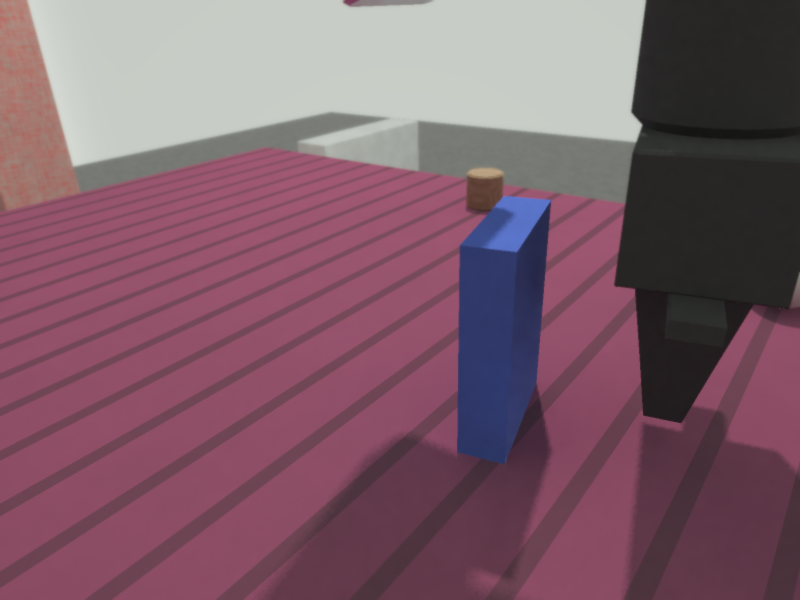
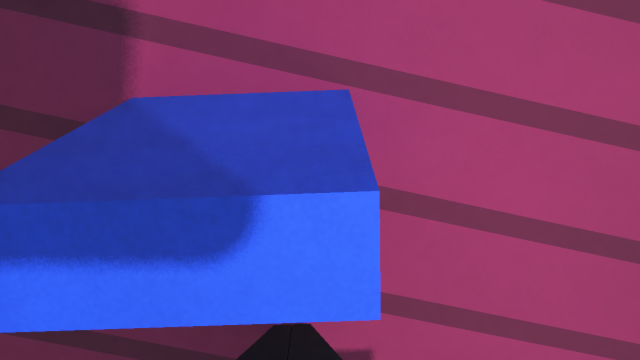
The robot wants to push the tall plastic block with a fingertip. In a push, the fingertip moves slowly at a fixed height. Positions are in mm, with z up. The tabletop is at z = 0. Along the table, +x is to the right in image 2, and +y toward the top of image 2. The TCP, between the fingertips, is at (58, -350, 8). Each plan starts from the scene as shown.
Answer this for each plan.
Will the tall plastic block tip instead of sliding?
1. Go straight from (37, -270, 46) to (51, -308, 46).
Yes.
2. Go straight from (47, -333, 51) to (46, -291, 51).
Yes.
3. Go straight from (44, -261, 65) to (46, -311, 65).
Yes.
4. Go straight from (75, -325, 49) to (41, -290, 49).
Yes.
